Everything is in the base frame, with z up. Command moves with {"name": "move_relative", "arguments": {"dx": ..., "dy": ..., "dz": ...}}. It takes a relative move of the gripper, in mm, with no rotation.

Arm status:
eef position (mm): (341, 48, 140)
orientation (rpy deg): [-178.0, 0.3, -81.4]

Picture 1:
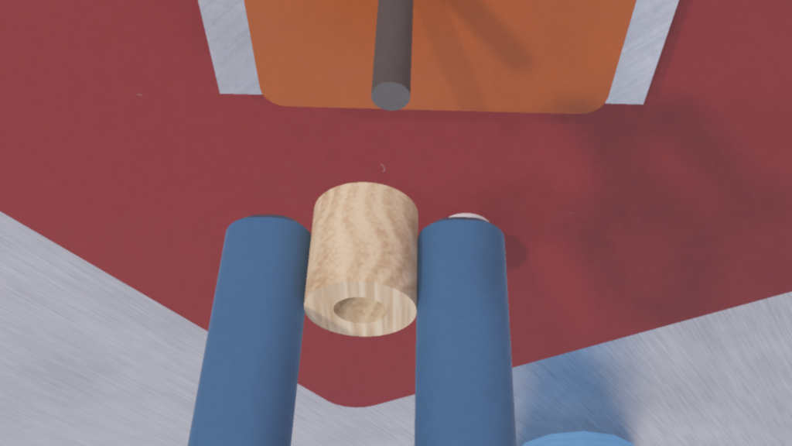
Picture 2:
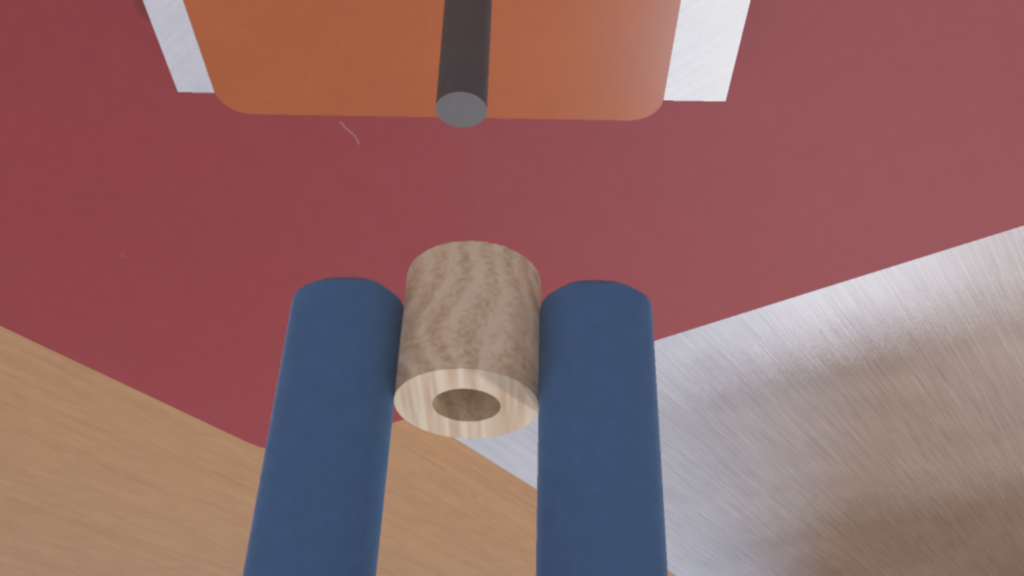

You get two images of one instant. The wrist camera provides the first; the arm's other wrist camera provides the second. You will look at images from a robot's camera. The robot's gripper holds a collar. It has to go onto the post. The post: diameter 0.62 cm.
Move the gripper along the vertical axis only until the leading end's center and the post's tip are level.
{"name": "move_relative", "arguments": {"dx": 0, "dy": 0, "dz": -24}}
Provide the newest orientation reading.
[-178.0, 0.3, -81.4]
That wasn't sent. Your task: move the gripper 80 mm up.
{"name": "move_relative", "arguments": {"dx": 0, "dy": 0, "dz": 80}}
